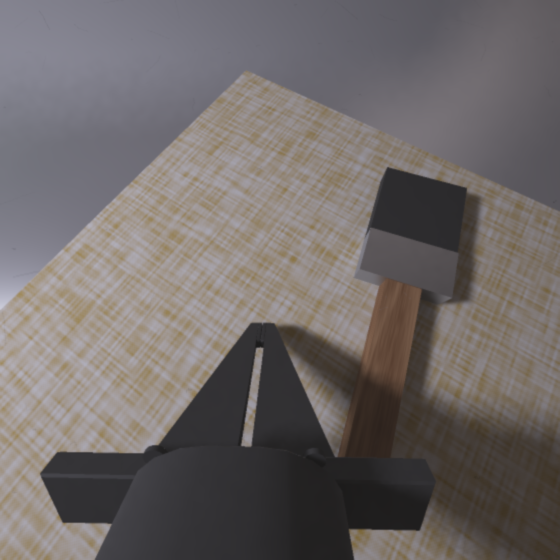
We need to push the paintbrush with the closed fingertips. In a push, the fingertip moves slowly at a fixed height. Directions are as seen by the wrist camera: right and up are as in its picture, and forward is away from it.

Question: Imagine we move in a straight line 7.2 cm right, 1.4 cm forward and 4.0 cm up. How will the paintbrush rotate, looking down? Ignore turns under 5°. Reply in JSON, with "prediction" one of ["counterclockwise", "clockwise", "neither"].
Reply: {"prediction": "clockwise"}

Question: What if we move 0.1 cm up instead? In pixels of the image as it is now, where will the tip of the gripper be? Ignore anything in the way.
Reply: (262, 323)
